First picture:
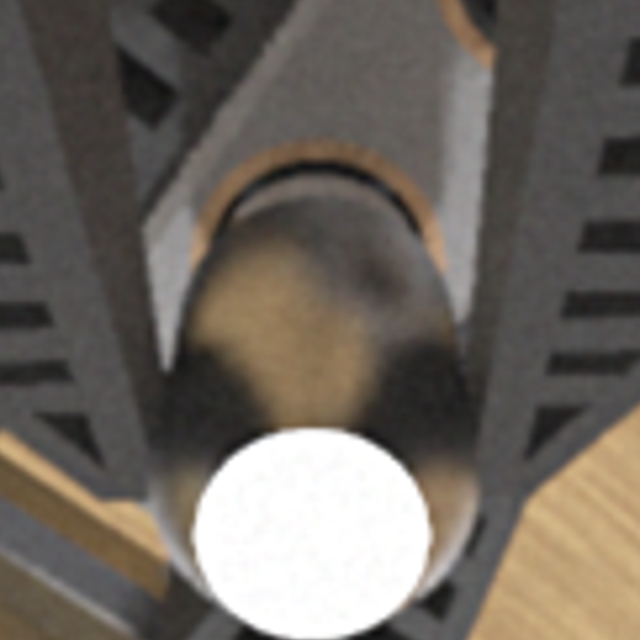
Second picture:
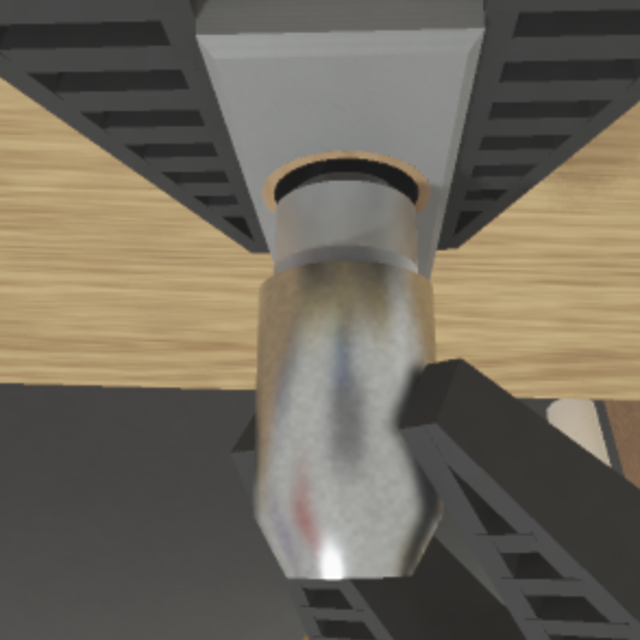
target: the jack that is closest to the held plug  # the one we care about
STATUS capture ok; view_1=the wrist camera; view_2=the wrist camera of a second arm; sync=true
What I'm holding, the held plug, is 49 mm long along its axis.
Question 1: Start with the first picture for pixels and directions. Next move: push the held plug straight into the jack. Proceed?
Yes. It's lined up and straight, so guide it straight in.
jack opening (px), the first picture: (317, 271)
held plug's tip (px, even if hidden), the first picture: (317, 275)
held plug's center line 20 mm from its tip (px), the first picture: (315, 364)
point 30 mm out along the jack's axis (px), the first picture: (314, 413)
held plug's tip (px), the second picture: (345, 196)
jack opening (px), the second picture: (346, 196)
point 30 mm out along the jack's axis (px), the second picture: (349, 417)
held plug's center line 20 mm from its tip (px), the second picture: (346, 340)
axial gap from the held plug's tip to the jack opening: 0.0 cm
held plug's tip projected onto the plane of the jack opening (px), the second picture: (345, 195)
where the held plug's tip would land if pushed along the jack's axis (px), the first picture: (317, 274)
